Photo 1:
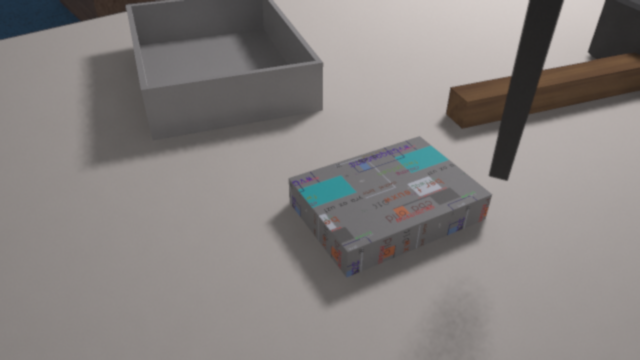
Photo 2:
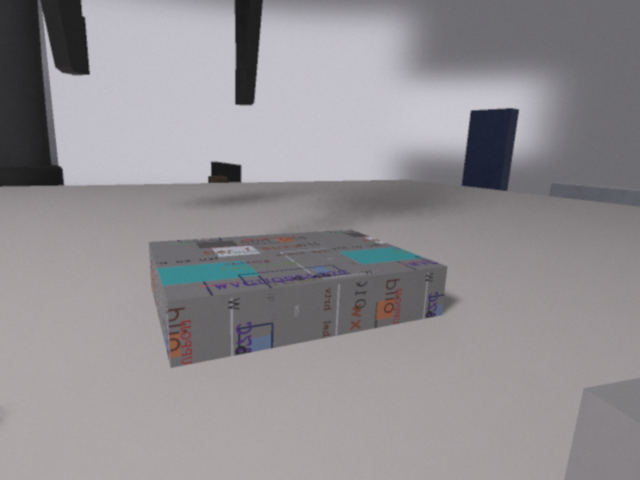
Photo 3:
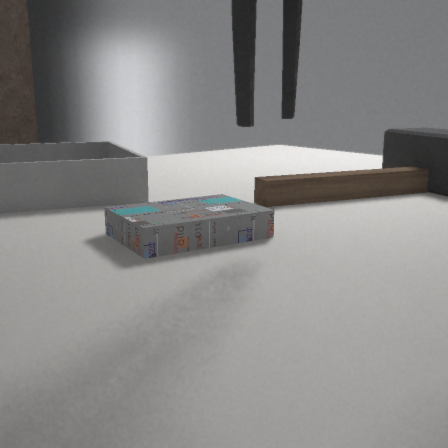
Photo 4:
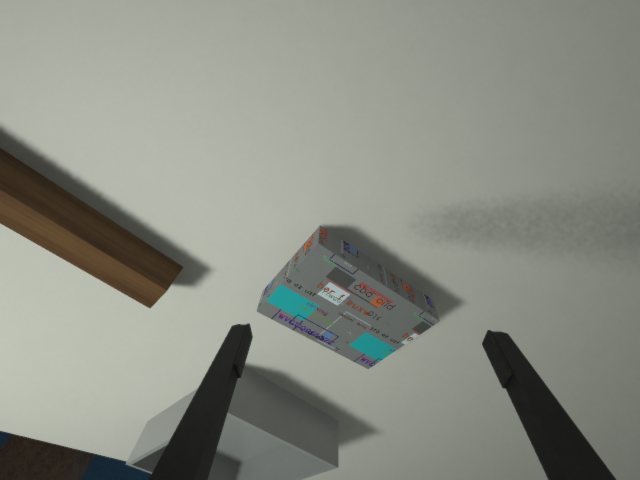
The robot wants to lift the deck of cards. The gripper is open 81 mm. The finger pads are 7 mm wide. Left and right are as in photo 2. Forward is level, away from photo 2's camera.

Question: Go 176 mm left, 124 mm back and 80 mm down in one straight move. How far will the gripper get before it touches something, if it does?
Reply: About 206 mm
